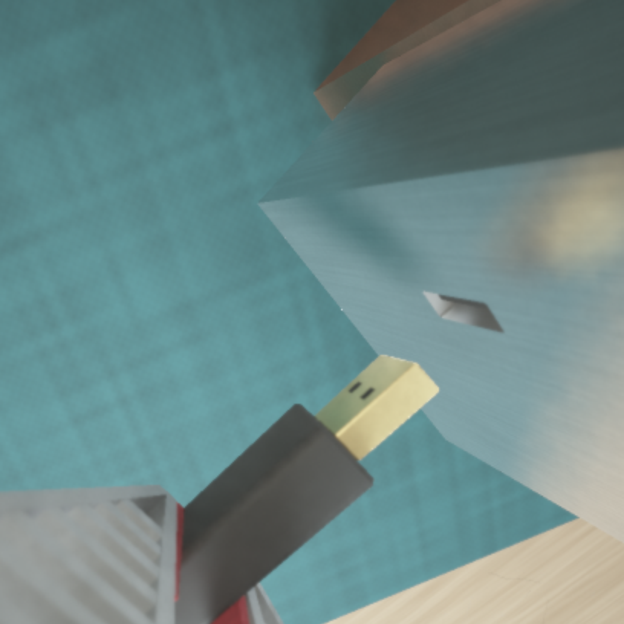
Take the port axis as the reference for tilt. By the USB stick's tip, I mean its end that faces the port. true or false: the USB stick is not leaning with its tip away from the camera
true
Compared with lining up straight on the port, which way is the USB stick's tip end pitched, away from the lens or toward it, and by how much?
Toward the lens, 2.0°
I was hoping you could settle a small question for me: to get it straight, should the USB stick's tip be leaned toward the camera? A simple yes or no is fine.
No
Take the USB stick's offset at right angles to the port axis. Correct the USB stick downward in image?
No
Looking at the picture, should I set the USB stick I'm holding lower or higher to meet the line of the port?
higher
